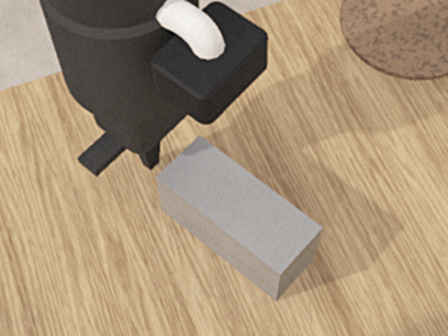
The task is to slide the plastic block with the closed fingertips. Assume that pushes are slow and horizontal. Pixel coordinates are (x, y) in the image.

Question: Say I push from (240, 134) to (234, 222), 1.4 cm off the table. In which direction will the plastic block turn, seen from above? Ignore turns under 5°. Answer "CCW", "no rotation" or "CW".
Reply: CCW
